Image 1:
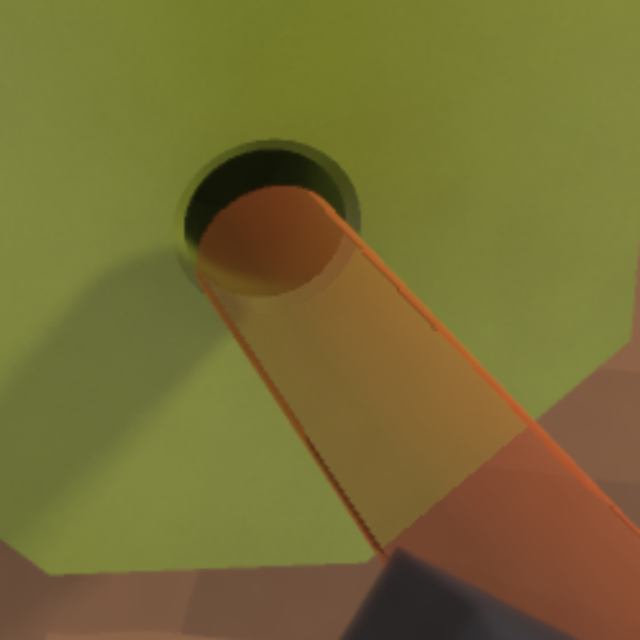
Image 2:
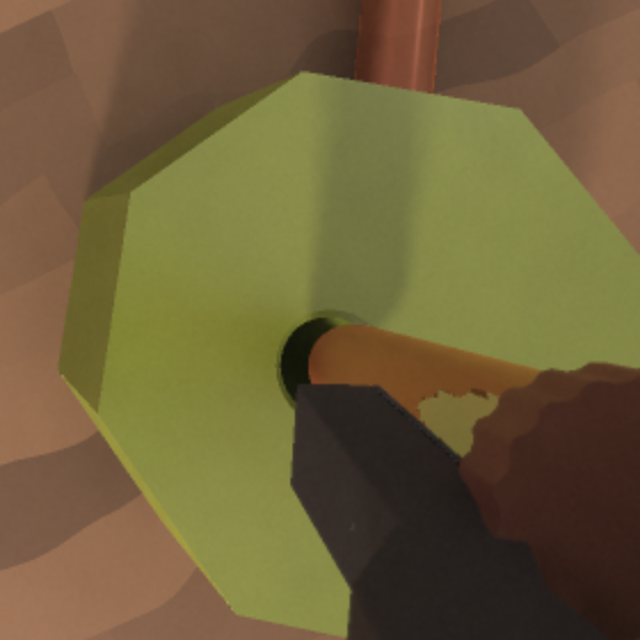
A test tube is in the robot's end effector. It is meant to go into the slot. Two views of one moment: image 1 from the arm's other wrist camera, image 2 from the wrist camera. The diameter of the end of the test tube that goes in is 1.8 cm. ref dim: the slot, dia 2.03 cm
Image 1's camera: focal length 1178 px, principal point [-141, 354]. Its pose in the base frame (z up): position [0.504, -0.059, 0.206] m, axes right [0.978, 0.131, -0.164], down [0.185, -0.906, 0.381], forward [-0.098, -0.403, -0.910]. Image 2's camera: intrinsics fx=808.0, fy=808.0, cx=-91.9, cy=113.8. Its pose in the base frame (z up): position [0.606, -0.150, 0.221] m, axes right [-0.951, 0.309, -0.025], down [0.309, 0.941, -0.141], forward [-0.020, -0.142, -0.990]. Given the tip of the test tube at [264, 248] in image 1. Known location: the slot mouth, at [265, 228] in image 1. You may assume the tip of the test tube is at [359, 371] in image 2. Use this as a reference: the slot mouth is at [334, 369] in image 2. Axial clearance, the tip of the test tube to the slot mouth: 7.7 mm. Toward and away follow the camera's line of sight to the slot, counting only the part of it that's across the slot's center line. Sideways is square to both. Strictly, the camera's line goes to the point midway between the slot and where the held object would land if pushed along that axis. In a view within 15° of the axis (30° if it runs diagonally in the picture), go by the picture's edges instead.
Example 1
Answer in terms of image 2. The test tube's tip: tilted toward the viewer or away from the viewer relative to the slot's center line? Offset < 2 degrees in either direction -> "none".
Away
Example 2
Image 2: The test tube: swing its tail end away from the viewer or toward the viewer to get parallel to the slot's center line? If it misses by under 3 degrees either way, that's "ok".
Away
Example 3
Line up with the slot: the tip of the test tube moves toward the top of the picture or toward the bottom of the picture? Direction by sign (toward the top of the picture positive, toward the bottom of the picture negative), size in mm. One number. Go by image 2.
-1.1
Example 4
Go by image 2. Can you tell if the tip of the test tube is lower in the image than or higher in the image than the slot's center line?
Higher
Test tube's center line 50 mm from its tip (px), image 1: [469, 508]
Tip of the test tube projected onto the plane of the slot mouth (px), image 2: [339, 365]
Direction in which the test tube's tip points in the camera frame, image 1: [-0.08, -0.54, 0.84]
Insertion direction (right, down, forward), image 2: [0.03, 0.14, 0.99]
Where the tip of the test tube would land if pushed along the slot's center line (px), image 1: [255, 230]
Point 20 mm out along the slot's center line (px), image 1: [291, 277]
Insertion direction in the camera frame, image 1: [0.16, -0.38, 0.91]
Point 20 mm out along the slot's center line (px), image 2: [391, 389]
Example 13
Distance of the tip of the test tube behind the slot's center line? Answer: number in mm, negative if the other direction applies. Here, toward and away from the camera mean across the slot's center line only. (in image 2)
0.6
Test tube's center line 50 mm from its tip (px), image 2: [435, 412]
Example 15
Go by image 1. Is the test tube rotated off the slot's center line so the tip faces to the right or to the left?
Left
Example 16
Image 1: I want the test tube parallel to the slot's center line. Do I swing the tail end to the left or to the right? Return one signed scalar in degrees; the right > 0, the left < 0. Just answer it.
-6
